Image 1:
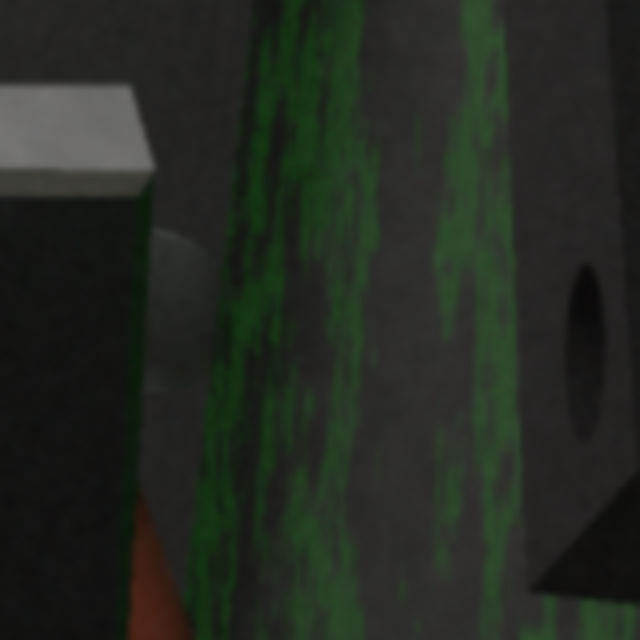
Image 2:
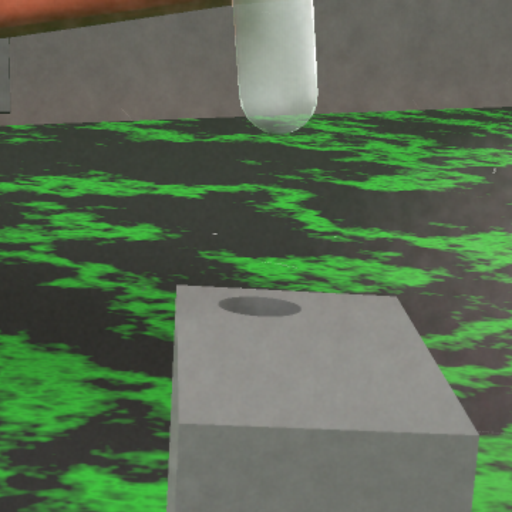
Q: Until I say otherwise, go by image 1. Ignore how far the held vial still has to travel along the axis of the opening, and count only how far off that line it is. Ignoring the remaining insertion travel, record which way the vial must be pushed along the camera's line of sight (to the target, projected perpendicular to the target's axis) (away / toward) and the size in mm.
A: Toward, 1.2 mm
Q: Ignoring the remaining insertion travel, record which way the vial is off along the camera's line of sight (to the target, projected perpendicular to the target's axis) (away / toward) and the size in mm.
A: Away, 1.2 mm
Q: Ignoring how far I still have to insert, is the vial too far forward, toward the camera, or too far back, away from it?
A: It's too far back.
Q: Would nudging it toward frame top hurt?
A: No
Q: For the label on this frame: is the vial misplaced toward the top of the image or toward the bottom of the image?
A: Bottom
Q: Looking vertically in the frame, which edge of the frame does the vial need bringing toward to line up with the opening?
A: The top edge
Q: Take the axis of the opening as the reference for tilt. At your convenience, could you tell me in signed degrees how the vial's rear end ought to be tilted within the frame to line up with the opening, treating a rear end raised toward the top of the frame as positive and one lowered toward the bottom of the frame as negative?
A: -8°
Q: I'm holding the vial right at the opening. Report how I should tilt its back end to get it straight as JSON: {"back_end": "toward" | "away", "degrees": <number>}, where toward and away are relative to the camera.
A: {"back_end": "away", "degrees": 5}
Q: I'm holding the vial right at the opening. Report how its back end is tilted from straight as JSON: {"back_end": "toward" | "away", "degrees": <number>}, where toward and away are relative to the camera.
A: {"back_end": "toward", "degrees": 5}
